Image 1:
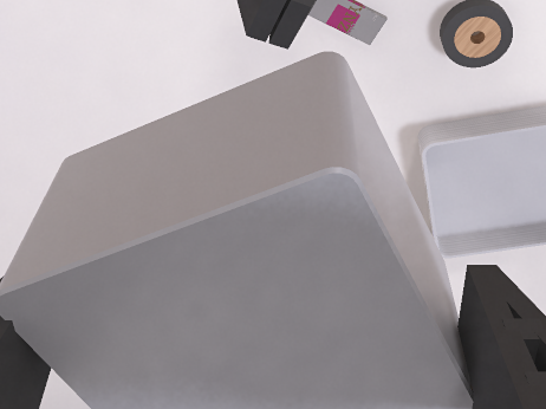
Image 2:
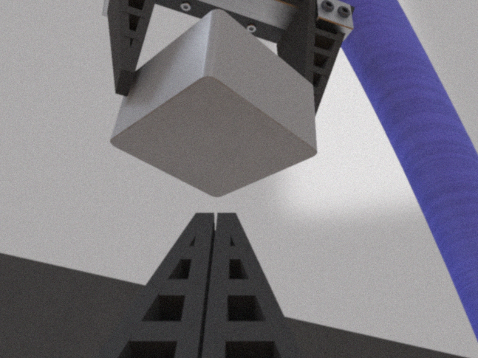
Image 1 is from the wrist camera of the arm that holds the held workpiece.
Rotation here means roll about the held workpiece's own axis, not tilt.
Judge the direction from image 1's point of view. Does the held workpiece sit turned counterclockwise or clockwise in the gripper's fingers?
counterclockwise
